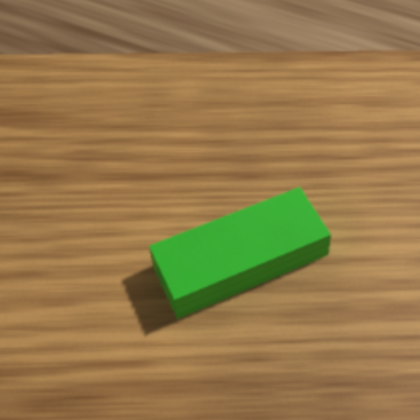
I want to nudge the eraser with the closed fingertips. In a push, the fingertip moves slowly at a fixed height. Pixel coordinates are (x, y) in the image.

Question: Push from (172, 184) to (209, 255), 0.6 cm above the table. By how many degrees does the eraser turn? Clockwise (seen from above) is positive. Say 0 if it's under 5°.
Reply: -35

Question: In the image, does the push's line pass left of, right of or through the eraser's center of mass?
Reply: Left of it

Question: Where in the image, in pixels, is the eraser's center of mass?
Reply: (241, 250)

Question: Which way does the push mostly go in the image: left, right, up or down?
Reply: down
